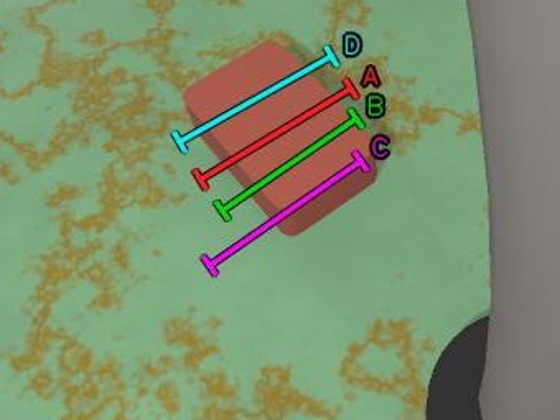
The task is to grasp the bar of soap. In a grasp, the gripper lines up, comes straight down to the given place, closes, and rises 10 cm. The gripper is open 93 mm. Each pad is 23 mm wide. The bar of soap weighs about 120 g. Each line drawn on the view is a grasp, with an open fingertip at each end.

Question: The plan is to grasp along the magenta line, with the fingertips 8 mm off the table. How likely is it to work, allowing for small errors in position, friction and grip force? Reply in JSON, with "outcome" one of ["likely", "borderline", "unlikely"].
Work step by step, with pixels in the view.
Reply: Open fingertips: (209, 265) and (360, 161)
Way in: a finger hits the bar of soap at (346, 125).
Answer: {"outcome": "unlikely"}
